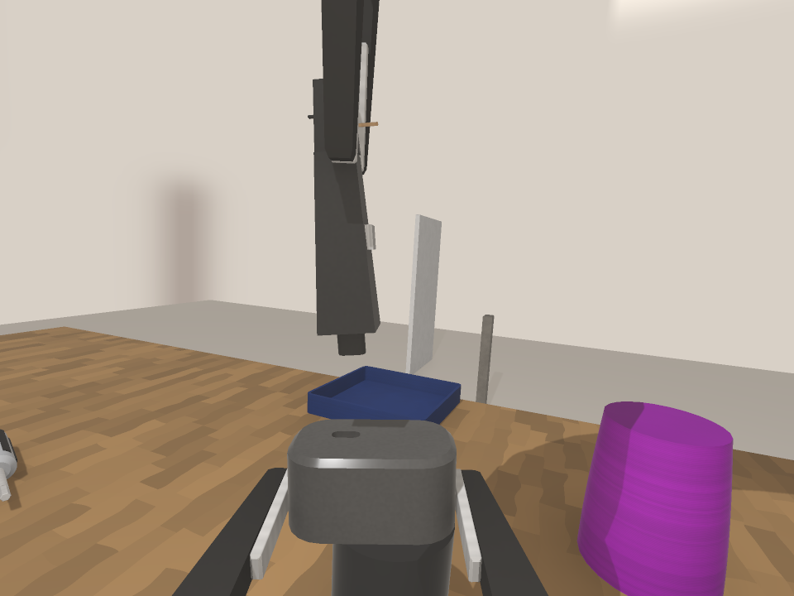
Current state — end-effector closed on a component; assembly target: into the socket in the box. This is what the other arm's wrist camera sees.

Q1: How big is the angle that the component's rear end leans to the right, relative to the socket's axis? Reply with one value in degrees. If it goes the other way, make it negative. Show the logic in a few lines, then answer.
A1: Tip at [352, 353]
30 mm back along its center line: [341, 202]
If it were straight, that would be at [351, 202]
The difference has a component of 10.4 px to the left
At about 5.2 px/mm, that's 10.4 / 5.2 = 2.0 mm
Its rear end leans asin(2.0 / 30) = 4° that way, so its tip points to the right
So: -4
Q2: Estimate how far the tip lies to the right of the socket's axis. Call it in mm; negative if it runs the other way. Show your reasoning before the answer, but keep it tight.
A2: Tip at [352, 353], socket at [345, 434]
Gap along the axis ≈ 17.1 mm
Pushed straight in, it lands at [352, 434]
Its miss has a component of 6.7 px to the right
Scale that way ≈ 4.87 px/mm
Offset = 6.7 / 4.87 = 1.4 mm
So: 1.4
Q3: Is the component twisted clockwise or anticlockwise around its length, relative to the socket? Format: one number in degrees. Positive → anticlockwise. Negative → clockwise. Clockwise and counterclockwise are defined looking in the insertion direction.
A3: -3
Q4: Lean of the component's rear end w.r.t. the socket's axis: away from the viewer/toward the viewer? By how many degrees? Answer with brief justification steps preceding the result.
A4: If it were straight, the component would be seen about 76° from end-on
It's seen about 77° from end-on
Its rear end leans 77 - 76 = 1° away from the viewer, so its tip points toward the viewer
So: 1° away
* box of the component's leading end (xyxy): [338, 352, 366, 355]
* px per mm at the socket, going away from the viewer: 2.1
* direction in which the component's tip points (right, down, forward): [0.06, 0.99, 0.11]
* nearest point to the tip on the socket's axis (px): [345, 353]
